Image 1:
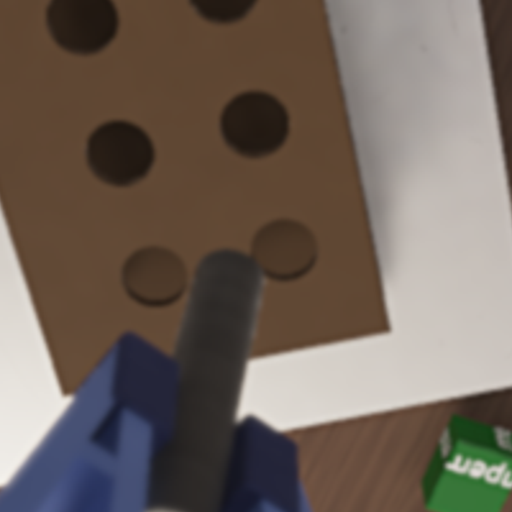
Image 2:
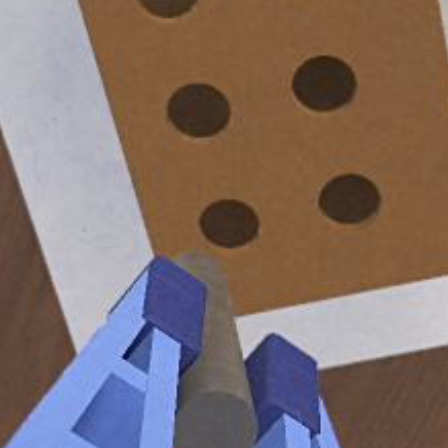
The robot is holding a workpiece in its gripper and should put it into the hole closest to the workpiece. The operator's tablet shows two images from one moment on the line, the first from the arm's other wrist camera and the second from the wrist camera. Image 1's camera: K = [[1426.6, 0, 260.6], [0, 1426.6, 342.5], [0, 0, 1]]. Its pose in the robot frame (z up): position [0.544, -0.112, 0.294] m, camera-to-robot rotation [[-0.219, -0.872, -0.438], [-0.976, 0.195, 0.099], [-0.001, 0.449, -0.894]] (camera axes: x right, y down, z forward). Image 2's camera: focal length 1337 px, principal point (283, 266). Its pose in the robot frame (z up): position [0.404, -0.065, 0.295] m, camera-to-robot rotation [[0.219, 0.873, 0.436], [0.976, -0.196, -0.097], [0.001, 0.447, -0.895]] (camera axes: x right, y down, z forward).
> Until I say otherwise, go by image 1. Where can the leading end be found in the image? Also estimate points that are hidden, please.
(229, 279)
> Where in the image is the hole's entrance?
(254, 124)
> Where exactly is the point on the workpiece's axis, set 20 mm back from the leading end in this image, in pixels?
(205, 380)
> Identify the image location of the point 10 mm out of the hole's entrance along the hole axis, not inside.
(254, 145)
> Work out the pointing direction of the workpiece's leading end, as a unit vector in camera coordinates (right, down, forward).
[0.11, -0.57, 0.81]
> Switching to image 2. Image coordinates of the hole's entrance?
(198, 113)
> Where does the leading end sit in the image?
(193, 281)
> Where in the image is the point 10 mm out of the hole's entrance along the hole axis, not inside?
(195, 135)
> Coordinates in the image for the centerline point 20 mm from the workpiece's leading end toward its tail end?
(201, 337)
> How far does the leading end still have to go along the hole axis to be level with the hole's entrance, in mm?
60.5 mm
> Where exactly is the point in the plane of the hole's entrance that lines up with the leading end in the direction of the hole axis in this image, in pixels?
(214, 118)
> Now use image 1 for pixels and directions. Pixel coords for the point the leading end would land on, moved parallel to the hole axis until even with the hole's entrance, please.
(237, 119)
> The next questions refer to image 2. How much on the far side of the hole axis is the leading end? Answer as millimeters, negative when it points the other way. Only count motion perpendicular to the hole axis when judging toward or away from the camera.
0.4
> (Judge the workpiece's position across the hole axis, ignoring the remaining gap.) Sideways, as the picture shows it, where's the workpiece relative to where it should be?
Too far right
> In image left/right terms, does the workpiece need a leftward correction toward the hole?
Yes
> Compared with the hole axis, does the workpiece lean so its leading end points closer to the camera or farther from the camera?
farther
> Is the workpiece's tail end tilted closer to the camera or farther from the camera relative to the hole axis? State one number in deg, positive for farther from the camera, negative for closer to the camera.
-9
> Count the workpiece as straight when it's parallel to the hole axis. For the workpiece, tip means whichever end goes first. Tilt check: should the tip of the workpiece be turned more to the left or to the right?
right
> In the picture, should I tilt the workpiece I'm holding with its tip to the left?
No
